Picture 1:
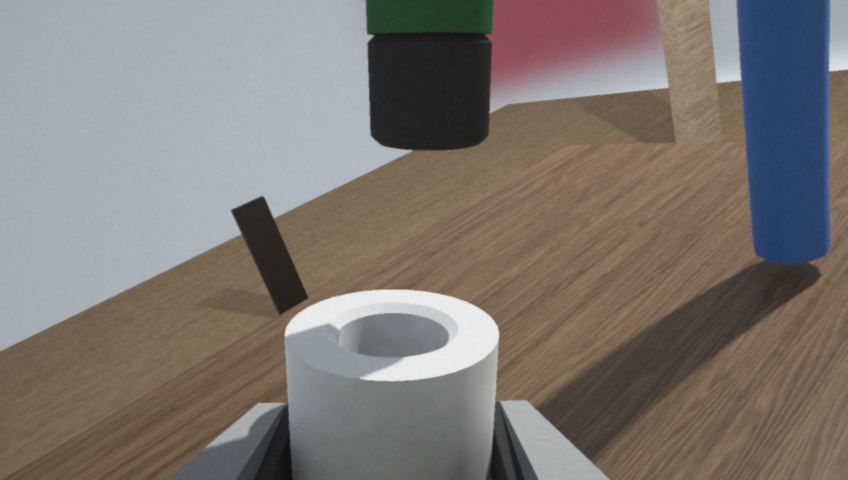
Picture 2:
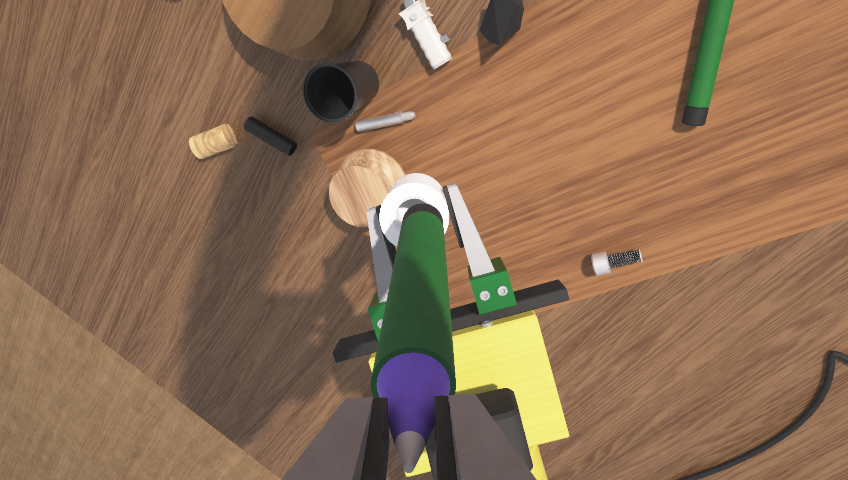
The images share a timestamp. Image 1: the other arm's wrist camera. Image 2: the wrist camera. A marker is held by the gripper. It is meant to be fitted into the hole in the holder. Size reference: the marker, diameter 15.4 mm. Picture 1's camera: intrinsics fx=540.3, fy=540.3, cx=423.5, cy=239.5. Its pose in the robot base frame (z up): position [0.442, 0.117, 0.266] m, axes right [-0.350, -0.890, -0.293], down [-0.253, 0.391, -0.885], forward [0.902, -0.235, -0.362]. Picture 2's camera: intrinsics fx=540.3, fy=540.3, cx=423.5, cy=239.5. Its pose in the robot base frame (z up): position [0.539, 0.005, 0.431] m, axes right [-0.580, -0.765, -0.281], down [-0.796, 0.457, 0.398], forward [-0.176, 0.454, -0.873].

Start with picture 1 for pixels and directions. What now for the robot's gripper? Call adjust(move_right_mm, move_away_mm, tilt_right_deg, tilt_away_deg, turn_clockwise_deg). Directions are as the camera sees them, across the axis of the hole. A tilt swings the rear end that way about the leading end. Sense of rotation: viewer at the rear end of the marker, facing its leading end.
adjust(-4.6, -1.7, 1, 4, 0)
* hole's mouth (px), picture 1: (393, 326)
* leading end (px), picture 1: (429, 141)
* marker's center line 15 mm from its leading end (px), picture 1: (429, 18)
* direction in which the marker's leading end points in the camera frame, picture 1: [0.00, 0.94, 0.33]
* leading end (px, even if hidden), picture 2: (422, 222)
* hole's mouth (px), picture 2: (414, 217)
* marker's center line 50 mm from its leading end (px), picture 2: (420, 268)
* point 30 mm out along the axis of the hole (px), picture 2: (411, 232)
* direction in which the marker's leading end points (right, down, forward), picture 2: [0.01, -0.30, 0.96]
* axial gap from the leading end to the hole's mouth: 25.5 mm
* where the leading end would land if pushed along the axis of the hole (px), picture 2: (423, 210)
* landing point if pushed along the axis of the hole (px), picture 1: (425, 322)
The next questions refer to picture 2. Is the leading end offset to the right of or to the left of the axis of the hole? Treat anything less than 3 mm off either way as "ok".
right
